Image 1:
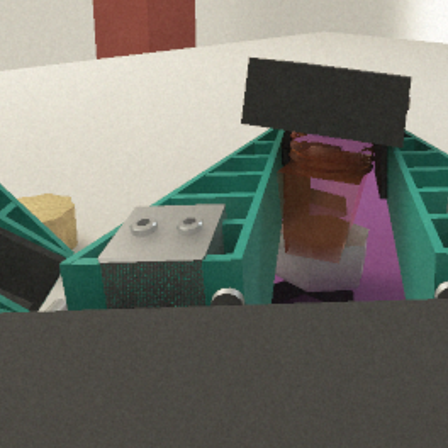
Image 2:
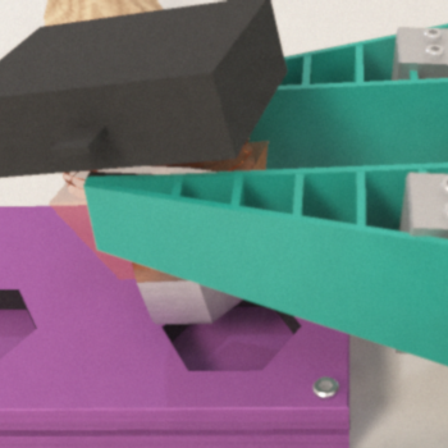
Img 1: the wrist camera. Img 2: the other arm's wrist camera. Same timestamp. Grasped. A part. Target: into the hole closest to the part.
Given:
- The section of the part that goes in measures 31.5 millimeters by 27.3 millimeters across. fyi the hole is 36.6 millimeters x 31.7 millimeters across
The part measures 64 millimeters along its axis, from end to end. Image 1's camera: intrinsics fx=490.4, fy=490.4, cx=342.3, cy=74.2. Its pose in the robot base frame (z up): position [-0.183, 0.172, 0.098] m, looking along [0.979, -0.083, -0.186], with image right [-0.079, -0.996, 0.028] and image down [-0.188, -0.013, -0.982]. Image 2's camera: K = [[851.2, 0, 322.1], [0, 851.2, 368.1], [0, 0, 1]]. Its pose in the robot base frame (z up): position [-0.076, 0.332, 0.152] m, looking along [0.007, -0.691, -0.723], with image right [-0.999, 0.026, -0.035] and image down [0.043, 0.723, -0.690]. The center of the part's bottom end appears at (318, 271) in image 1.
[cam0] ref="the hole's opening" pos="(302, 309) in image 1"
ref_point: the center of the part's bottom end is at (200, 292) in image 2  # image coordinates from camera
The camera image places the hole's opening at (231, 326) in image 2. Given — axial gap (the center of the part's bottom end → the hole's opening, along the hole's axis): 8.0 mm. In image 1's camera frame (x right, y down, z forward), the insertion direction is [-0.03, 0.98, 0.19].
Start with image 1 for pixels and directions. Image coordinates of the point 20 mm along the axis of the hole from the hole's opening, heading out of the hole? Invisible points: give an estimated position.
(303, 248)

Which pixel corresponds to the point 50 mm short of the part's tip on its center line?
(338, 112)

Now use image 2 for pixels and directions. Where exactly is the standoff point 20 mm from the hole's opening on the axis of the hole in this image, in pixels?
(222, 266)

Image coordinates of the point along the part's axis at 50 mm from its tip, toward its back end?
(136, 108)

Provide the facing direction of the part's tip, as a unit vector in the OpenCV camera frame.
[0.19, 0.75, 0.63]

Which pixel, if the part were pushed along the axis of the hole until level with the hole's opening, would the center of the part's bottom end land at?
(205, 315)

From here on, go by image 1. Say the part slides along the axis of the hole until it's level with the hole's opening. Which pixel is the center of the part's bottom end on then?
(317, 294)

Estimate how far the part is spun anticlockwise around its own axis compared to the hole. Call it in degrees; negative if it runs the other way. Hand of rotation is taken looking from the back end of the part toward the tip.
-10

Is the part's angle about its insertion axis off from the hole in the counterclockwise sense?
No.

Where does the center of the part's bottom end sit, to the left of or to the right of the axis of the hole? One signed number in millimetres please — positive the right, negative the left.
4.7

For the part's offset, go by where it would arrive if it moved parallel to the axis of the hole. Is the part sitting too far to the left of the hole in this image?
No

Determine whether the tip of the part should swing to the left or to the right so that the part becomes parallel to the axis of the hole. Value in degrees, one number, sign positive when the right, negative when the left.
6

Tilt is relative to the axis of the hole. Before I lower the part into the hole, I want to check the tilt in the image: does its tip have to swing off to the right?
Yes

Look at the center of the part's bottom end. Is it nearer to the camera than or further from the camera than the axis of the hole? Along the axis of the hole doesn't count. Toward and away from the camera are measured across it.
further

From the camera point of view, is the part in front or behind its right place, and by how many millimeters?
Behind, 7.3 mm

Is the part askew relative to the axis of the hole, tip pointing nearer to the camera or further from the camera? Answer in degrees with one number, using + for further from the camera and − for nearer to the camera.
-9

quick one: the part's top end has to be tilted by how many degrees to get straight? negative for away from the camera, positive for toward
+9°
